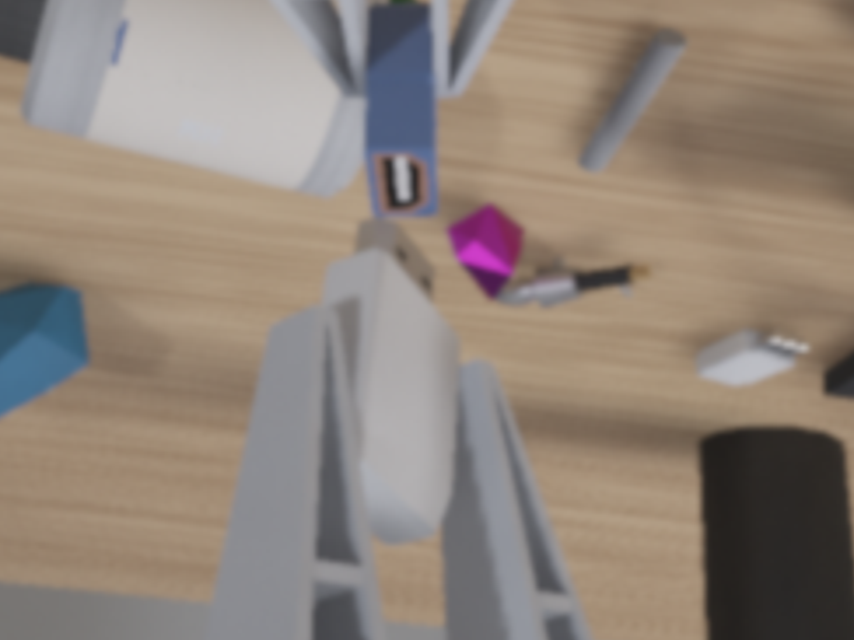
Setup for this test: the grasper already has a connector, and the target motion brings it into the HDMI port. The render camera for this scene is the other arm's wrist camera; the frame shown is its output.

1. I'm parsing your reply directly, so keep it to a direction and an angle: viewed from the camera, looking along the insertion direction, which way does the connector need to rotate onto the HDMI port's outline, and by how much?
clockwise 29°

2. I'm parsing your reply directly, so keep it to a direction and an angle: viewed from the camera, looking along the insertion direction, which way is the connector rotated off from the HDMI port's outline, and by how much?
counterclockwise 29°

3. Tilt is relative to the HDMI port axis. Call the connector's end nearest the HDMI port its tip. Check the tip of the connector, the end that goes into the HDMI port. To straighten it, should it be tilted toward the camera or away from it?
Toward the camera

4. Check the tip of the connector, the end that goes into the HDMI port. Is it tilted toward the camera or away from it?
Away from it

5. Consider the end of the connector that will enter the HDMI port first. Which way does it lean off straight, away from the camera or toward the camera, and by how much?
Away from the camera, 16°

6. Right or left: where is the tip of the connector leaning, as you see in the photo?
right
